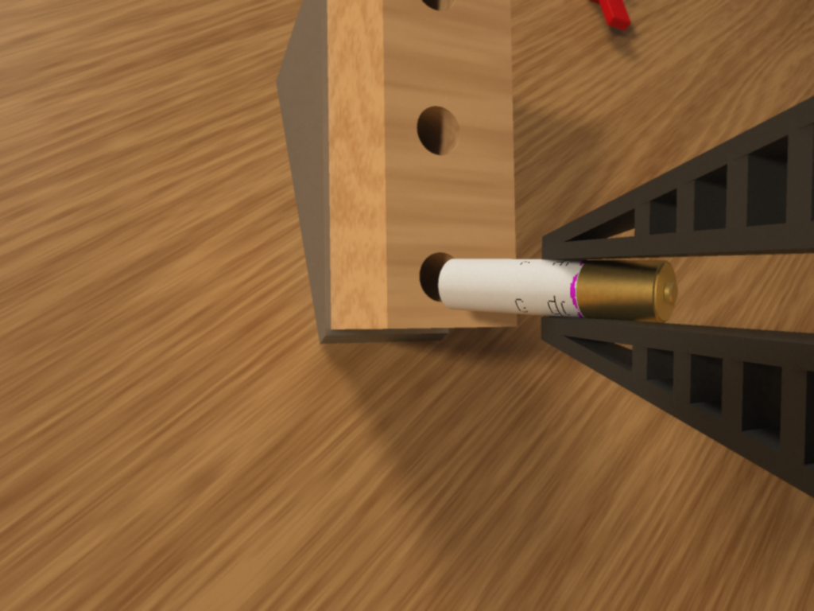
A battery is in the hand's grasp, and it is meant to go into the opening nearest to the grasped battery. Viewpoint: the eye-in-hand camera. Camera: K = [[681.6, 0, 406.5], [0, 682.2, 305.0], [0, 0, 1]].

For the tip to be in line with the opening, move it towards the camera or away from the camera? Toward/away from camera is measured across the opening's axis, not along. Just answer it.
Away

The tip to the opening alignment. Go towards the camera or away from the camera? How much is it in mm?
2.3 mm away

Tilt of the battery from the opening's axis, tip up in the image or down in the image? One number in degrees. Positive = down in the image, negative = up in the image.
-8

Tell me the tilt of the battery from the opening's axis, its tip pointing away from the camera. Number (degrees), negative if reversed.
-23

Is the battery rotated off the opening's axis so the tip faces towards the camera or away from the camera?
Towards

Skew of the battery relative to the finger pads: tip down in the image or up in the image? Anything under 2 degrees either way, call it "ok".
ok
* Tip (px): (452, 284)
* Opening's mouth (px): (441, 277)
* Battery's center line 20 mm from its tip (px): (538, 287)
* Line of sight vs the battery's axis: 53 degrees
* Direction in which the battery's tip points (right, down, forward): [-0.76, -0.05, 0.65]
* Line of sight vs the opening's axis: 29 degrees
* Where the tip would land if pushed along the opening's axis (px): (433, 286)
